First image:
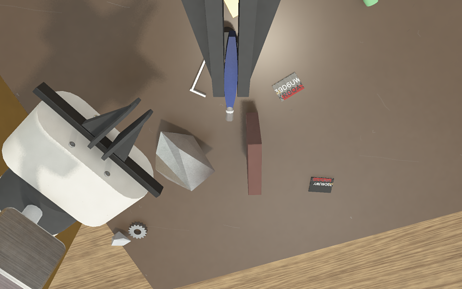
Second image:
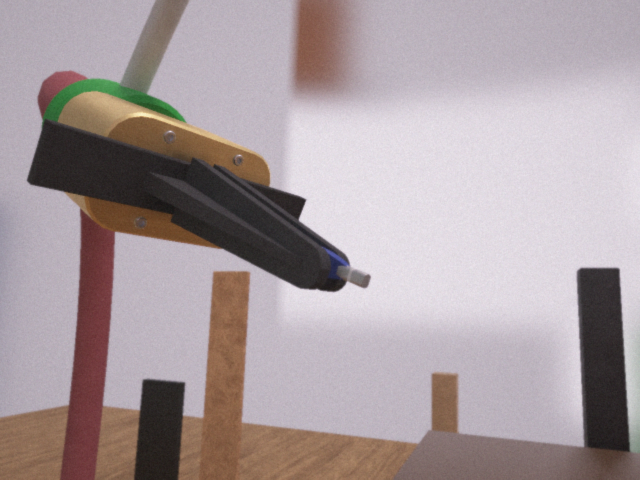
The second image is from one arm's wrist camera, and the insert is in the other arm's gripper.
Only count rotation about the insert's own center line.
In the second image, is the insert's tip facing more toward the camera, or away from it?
toward
